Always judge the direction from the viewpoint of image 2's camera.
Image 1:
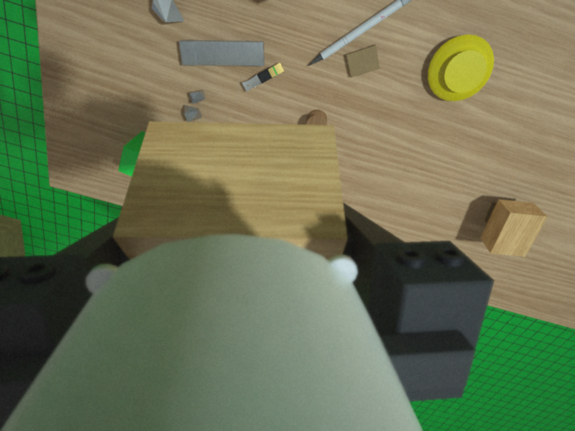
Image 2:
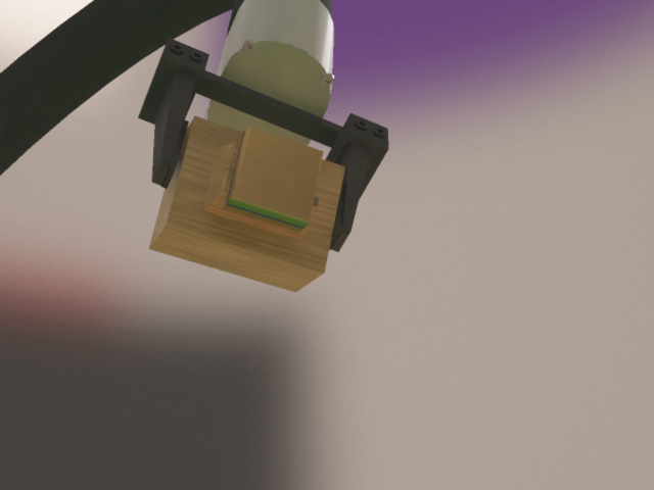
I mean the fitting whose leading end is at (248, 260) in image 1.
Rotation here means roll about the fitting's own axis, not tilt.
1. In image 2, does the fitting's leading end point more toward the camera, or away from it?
Toward
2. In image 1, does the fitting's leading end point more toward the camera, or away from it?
Away
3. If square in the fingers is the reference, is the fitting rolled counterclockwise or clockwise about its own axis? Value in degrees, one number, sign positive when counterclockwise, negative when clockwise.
4
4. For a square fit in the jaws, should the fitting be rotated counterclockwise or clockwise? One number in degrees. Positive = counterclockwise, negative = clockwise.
-4
